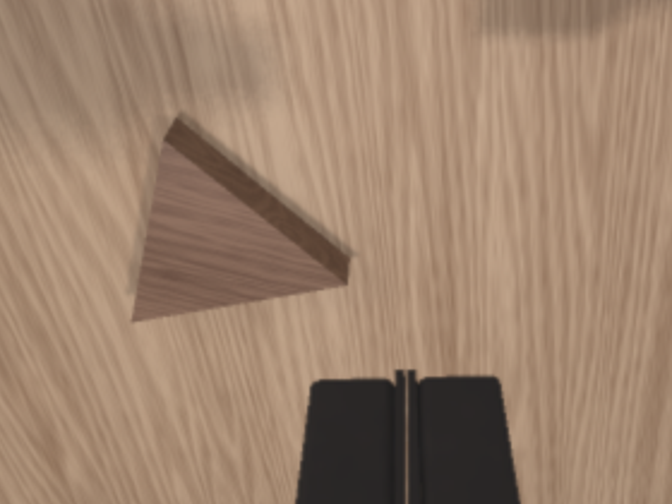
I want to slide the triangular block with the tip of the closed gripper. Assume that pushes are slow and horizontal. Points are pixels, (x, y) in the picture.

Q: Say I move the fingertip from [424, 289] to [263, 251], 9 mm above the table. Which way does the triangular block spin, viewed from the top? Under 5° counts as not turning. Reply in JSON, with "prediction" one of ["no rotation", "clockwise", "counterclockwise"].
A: {"prediction": "no rotation"}
